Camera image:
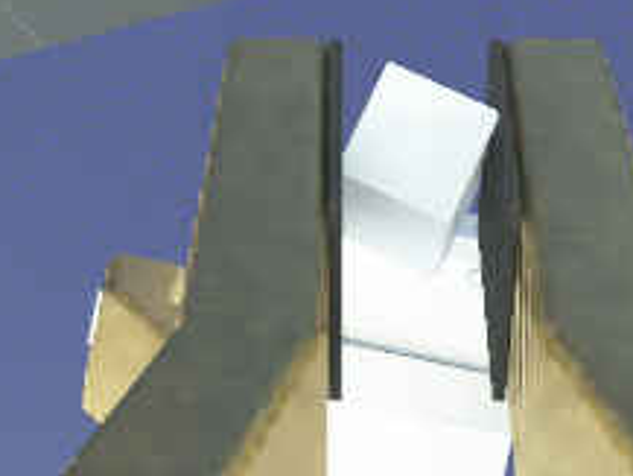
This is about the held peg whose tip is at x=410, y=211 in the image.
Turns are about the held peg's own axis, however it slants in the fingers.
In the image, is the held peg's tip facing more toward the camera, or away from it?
away
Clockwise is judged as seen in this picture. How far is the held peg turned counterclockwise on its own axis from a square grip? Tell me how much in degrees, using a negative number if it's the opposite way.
-25
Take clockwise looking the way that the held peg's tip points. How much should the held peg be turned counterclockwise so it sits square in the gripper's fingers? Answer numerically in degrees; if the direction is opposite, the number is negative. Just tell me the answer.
+25
